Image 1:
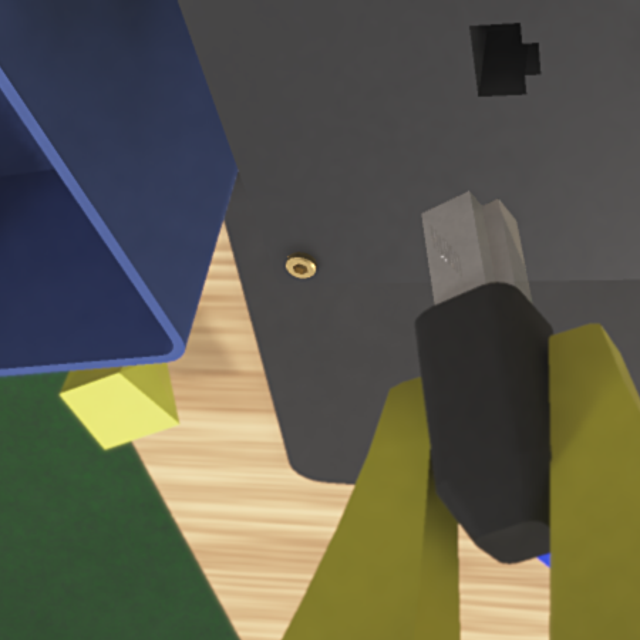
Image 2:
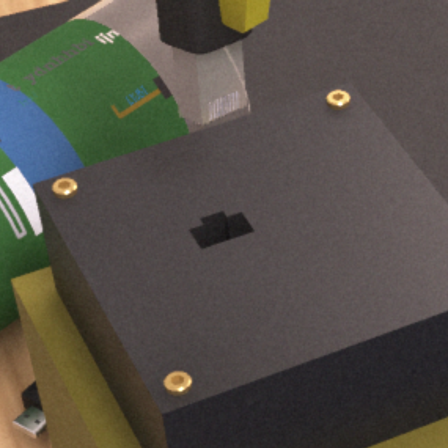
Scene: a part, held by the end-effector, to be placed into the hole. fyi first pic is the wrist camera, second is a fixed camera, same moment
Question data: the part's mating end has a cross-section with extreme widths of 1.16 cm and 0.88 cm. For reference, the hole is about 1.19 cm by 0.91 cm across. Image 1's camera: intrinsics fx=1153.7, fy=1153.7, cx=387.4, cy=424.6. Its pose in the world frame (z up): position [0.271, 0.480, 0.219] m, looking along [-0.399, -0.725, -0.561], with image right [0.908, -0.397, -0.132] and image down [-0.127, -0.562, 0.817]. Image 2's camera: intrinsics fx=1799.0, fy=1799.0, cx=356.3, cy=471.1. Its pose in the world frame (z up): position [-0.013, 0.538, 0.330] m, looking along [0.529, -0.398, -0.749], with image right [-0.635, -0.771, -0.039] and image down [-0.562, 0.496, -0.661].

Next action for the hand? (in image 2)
Swing the part's back end 13° closer to the camera, pivoting on its leading end. Roll it 21° clockwise, as seen from its back end. Shift the part 1.2 mm left and 1.2 mm farther from the camera. Then guide it straight in.
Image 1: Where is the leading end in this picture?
(467, 226)
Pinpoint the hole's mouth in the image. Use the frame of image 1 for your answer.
(498, 61)
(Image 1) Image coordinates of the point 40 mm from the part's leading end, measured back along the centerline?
(516, 516)
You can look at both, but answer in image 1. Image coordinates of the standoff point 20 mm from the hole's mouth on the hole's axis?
(486, 161)
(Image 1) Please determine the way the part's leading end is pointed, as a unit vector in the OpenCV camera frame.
[-0.09, -0.85, 0.51]
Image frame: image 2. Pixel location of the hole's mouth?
(221, 230)
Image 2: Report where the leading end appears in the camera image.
(213, 112)
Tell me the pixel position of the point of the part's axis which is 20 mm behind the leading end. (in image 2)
(204, 11)
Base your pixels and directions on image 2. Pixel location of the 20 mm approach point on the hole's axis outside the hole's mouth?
(212, 153)
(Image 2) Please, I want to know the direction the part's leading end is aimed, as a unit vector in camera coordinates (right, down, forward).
[0.04, 0.82, 0.57]
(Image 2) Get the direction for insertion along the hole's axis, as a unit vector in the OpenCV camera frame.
[0.04, 0.66, 0.75]
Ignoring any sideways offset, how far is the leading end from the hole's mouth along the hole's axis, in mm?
30.8 mm
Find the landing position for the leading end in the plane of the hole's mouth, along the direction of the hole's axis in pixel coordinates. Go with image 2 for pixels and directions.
(227, 233)
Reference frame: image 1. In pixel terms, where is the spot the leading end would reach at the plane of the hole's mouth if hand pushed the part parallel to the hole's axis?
(488, 66)
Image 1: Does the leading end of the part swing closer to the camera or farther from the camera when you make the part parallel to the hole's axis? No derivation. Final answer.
Farther
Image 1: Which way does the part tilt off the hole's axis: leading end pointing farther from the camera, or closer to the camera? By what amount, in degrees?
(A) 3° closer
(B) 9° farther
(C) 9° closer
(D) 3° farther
A
